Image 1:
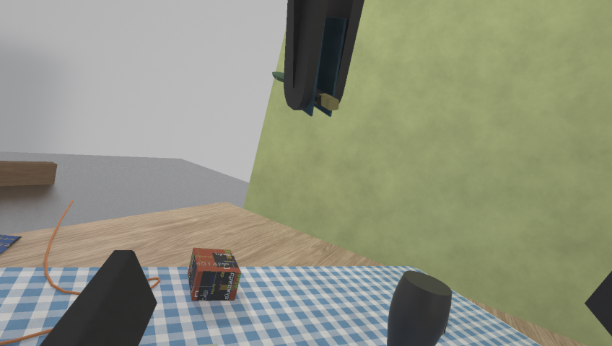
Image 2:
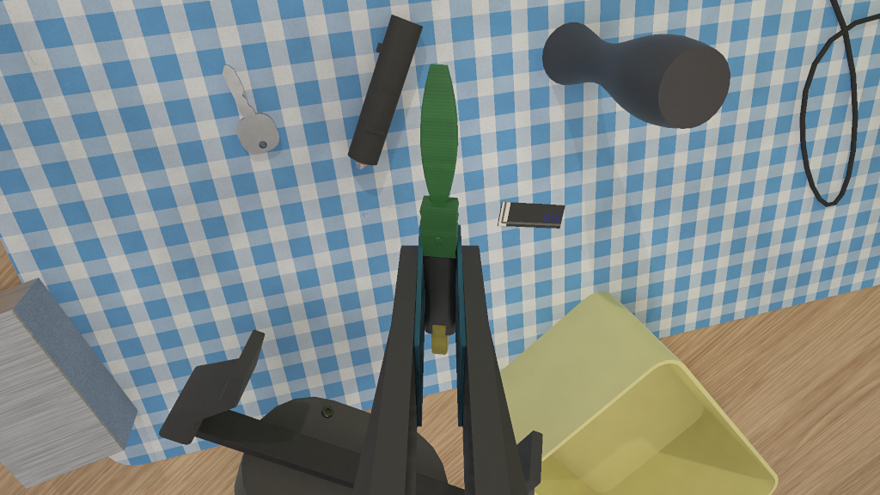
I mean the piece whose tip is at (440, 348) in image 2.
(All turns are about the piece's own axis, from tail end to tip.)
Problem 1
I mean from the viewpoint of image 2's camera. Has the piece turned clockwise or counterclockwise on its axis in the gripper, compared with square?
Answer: clockwise
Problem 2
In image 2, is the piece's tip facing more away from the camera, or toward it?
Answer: away
